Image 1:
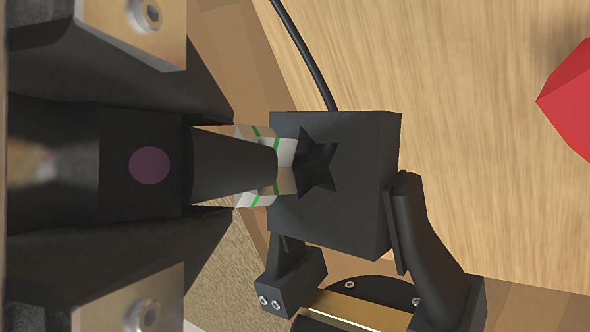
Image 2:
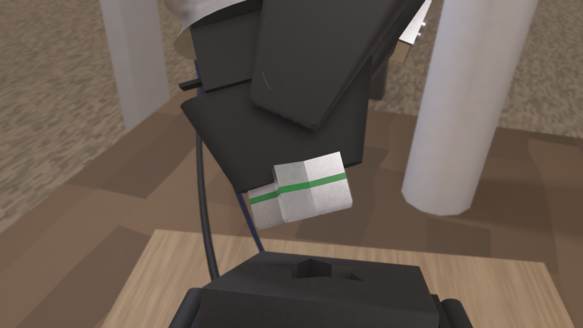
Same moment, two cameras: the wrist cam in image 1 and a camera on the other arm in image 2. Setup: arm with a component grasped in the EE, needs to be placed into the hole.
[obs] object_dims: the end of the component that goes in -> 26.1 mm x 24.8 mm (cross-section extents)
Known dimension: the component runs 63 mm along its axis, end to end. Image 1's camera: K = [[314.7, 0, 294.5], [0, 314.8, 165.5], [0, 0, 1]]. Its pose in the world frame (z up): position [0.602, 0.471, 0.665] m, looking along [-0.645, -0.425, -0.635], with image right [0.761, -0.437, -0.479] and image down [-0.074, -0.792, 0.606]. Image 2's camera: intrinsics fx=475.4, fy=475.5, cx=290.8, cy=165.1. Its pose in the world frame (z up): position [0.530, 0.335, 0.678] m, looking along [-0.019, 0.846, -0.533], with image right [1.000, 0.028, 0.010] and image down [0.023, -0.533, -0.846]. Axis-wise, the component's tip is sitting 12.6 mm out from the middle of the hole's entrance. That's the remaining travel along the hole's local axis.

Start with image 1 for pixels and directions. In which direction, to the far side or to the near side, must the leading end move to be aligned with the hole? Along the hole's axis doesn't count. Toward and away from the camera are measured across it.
near side
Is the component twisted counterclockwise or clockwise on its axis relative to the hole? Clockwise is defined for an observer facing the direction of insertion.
counterclockwise
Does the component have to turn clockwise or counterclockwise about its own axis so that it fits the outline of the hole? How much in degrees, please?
6° clockwise
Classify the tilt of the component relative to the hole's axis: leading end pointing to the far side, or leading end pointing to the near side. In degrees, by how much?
17° to the near side
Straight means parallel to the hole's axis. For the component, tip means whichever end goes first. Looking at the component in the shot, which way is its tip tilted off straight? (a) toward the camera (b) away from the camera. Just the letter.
a
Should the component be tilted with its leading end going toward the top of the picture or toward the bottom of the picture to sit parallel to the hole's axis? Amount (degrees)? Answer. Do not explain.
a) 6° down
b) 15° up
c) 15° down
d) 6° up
d
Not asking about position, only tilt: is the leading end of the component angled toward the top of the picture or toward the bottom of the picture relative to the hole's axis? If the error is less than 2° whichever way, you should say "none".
down
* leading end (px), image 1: [279, 166]
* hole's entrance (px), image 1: [309, 164]
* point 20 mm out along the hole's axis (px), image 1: [271, 169]
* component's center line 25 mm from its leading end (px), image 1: [202, 165]
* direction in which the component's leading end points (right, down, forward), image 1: [0.82, 0.01, 0.57]
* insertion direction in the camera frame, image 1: [0.61, -0.08, 0.79]
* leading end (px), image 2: [309, 217]
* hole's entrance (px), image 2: [319, 269]
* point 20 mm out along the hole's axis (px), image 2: [324, 189]
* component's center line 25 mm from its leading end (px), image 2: [285, 122]
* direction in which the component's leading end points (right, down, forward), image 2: [0.24, 0.96, -0.12]
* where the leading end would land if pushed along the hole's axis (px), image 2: [306, 268]
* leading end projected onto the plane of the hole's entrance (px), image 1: [302, 163]
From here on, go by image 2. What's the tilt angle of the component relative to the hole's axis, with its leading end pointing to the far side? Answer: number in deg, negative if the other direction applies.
-6
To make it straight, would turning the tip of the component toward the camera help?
No
